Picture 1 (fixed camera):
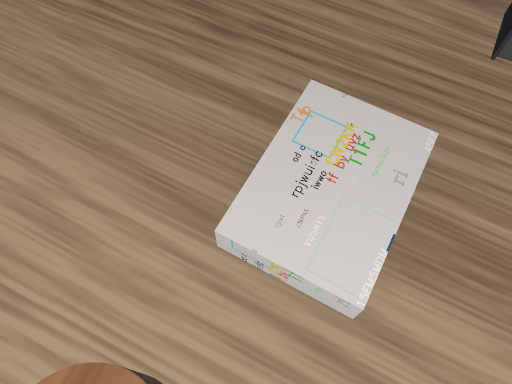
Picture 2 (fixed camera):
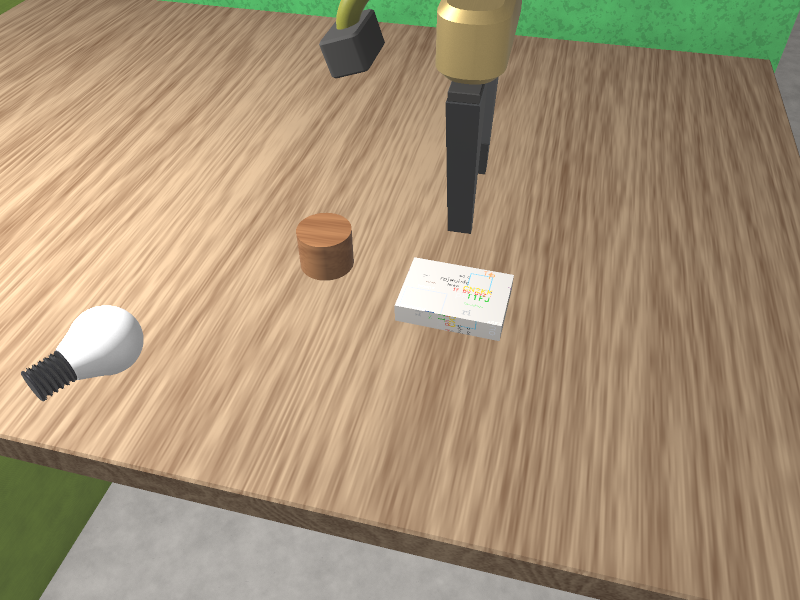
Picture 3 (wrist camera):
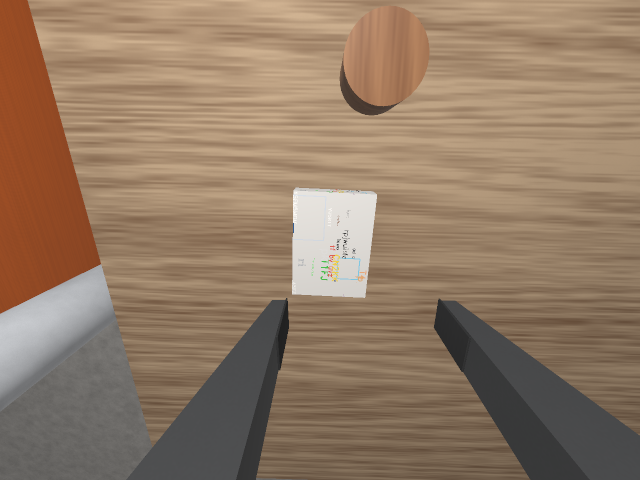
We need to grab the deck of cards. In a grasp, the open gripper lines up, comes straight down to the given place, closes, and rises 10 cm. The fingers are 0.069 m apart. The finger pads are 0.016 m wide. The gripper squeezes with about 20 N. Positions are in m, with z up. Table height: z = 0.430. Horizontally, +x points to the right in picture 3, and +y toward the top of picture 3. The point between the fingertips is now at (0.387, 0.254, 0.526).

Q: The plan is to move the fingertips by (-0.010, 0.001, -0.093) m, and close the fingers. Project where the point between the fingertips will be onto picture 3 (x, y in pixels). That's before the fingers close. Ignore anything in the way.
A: (333, 244)

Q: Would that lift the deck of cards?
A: Yes.
